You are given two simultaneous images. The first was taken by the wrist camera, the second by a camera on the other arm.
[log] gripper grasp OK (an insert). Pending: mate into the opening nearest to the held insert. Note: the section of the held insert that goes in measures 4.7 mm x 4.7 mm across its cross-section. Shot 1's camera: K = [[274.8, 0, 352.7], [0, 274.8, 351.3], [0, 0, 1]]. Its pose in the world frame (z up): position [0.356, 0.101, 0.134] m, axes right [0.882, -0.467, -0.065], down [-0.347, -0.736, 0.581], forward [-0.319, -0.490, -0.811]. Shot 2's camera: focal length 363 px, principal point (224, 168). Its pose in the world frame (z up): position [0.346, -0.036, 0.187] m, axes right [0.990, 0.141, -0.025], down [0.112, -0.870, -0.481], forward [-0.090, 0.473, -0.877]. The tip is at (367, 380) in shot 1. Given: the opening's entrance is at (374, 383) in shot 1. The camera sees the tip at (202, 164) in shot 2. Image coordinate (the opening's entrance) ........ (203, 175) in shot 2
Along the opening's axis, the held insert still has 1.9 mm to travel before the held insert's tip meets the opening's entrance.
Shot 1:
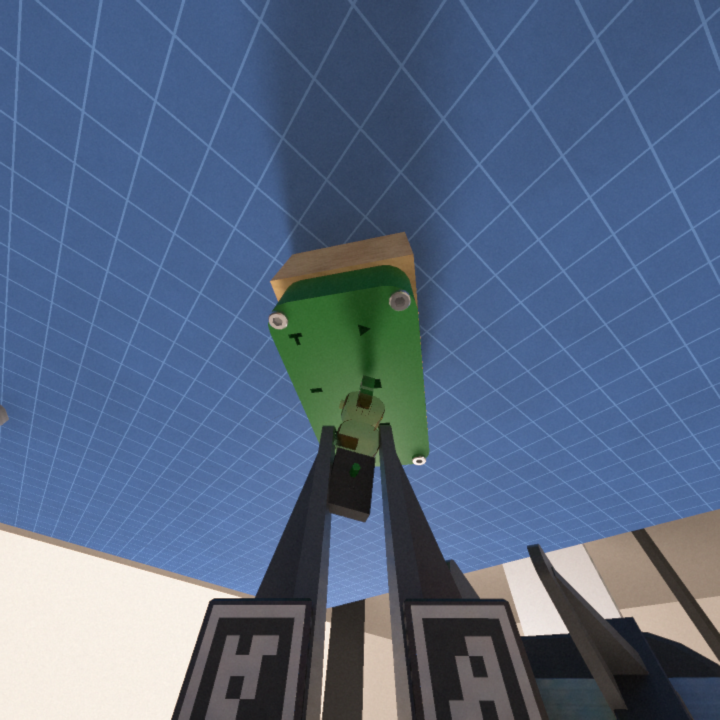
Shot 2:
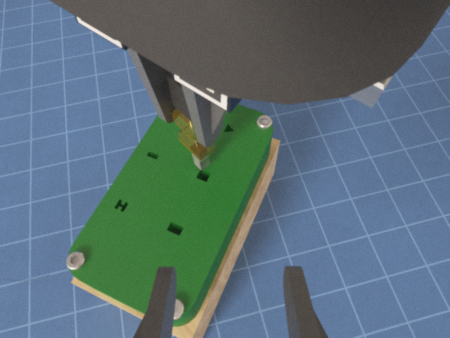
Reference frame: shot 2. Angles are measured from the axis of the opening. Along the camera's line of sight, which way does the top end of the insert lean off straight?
Away from the camera
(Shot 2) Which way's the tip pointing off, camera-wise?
Toward the camera.
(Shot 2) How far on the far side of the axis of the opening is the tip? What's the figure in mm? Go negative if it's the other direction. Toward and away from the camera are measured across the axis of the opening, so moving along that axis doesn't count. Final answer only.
4
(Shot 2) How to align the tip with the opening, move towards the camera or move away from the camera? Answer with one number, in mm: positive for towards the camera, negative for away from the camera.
4
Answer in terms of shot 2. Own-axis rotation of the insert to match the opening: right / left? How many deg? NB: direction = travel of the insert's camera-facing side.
25.0° right
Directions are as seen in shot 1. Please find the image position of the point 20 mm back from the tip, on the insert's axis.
(361, 420)
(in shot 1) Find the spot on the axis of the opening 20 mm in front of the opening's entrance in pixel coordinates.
(374, 423)
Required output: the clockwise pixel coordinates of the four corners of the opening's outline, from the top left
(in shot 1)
(367, 380), (380, 378), (381, 387), (369, 389)
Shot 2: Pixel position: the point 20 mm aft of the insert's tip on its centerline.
(195, 135)
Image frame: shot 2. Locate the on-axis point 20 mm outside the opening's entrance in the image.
(199, 150)
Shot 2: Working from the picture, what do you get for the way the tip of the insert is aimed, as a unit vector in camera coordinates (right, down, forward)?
[0.09, 0.53, 0.84]
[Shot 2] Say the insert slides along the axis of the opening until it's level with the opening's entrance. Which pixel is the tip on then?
(202, 166)
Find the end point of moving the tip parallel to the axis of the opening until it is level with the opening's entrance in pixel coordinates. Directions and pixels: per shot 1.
(367, 377)
